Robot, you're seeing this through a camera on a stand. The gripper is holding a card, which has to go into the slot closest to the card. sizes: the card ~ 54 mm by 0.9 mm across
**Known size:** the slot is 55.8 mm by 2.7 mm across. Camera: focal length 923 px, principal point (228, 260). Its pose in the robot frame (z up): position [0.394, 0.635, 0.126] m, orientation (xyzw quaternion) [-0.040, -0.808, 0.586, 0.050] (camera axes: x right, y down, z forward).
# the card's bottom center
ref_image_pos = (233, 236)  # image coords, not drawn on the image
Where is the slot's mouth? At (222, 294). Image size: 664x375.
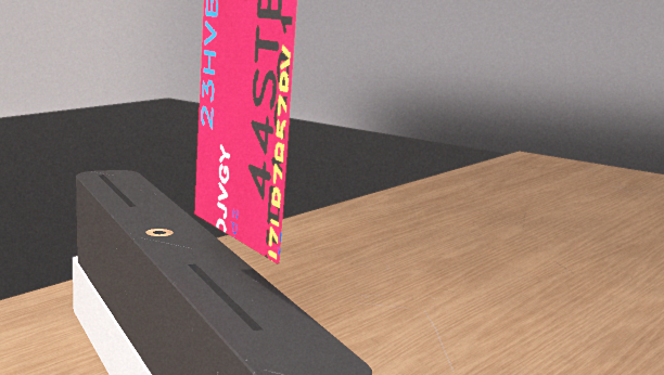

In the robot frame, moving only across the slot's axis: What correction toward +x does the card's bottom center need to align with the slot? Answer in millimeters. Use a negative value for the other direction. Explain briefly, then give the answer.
Move to the right ≈ -2.5 mm, along [-0.99, 0.13, 0.00]
Move away from the viewer ≈ 6.7 mm, along [-0.13, -0.99, 0.00]
x: -2.5 × -0.99 + 6.7 × -0.13 = 1.6 mm
So: 1.6
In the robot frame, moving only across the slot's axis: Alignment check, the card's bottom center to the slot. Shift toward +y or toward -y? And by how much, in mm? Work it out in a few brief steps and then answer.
Move to the right ≈ -2.5 mm, along [-0.99, 0.13, 0.00]
Move away from the viewer ≈ 6.7 mm, along [-0.13, -0.99, 0.00]
y: -2.5 × 0.13 + 6.7 × -0.99 = -7.0 mm
So: 7.0 mm -y
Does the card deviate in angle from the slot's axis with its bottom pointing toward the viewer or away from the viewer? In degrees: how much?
2 degrees toward
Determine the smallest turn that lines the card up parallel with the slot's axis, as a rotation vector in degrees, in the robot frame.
[-2, 1, 0]
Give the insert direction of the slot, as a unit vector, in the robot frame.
[0.00, 0.00, -1.00]
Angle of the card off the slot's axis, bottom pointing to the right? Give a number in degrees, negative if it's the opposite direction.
-1
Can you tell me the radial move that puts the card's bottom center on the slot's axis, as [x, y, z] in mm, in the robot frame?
[1.6, -6.9, 0.0]
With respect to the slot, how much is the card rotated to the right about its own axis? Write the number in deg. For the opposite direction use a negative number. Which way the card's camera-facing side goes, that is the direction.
3
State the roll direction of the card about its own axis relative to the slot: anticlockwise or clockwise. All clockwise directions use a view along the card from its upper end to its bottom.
Anticlockwise
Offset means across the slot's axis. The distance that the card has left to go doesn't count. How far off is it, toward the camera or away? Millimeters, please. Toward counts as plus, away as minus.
+6.7 mm
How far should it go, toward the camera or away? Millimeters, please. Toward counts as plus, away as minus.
-6.7 mm
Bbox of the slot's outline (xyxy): [187, 263, 263, 330]
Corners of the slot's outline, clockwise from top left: (187, 264), (195, 263), (263, 329), (253, 330)
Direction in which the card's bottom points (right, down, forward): [-0.05, 0.96, 0.27]
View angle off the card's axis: 76 degrees
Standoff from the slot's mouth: 19.0 mm
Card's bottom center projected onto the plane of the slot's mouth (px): (230, 302)
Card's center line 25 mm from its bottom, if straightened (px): (236, 145)
